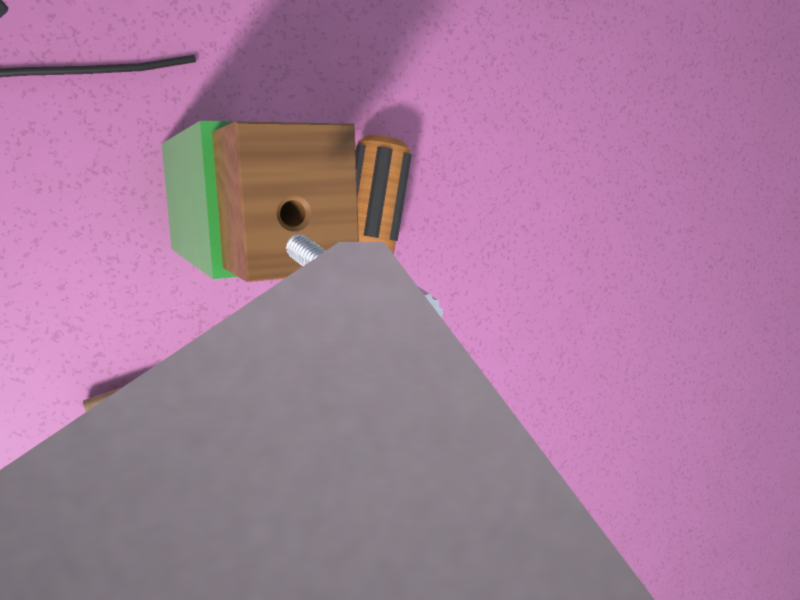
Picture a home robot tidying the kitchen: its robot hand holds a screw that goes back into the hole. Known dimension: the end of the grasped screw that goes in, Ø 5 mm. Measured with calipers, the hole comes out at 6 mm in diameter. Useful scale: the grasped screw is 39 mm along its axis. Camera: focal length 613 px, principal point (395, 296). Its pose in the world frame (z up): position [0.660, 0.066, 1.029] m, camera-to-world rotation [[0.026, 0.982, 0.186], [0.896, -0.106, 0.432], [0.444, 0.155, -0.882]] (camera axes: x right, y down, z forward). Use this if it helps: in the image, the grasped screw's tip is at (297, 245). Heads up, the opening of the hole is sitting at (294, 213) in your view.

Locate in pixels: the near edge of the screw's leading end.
(286, 244)

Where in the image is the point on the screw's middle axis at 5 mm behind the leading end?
(308, 254)

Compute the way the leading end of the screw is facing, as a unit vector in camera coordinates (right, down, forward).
[-0.54, -0.38, 0.76]

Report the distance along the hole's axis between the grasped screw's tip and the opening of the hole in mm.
21.2 mm

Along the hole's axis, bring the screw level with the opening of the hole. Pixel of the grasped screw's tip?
(268, 237)

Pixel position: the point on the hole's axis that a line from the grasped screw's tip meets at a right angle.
(326, 217)

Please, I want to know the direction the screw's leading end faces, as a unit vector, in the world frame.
[-0.24, -0.11, -0.96]

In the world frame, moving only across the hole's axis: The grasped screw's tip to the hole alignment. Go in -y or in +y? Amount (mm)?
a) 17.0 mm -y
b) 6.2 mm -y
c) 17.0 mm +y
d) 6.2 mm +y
d

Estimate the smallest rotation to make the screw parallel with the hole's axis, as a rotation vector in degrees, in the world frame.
[7, -14, 0]

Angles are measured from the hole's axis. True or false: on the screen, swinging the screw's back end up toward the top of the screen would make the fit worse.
False

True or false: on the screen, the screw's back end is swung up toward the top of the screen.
False

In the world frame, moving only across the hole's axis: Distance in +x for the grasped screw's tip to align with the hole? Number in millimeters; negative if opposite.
-5.1

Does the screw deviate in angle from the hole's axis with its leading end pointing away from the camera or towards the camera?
Towards

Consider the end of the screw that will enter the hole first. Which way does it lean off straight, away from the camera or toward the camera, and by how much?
Toward the camera, 10°

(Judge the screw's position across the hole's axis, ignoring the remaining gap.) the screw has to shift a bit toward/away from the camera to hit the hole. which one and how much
away, 4.8 mm

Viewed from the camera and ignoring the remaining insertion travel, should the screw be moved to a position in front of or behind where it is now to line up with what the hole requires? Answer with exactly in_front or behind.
behind

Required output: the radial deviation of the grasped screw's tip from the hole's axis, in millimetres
8.0
